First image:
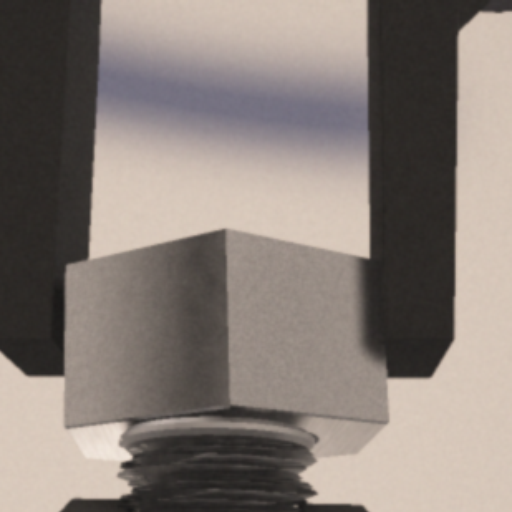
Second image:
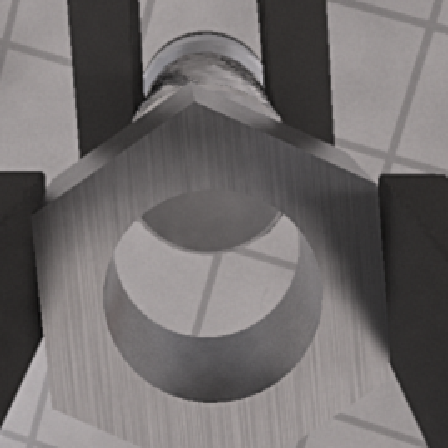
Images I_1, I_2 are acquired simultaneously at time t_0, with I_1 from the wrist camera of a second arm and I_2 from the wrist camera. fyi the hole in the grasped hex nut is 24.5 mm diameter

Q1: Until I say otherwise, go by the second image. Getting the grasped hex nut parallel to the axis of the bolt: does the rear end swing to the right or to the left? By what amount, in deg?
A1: 2 degrees left
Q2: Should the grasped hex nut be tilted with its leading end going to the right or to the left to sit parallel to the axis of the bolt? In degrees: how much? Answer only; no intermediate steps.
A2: 2 degrees right
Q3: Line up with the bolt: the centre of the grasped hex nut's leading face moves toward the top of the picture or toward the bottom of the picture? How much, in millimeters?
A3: 10.1 mm up
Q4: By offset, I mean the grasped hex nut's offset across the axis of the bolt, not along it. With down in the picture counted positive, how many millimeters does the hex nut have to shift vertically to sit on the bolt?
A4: -10.1 mm
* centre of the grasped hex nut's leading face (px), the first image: [223, 442]
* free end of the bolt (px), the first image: [216, 434]
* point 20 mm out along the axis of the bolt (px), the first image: [218, 274]
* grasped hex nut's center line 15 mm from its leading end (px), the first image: [221, 330]
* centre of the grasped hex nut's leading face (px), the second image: [206, 247]
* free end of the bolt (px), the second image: [207, 171]
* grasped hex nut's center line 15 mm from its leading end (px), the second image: [211, 282]
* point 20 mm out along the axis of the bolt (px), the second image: [208, 206]
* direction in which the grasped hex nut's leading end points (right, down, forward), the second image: [0.00, -0.09, 1.00]
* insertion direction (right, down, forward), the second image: [0.03, -0.09, 1.00]
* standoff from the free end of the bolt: 0.8 mm
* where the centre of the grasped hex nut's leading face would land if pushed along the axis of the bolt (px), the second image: [206, 245]
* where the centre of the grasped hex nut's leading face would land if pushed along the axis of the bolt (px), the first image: [223, 448]
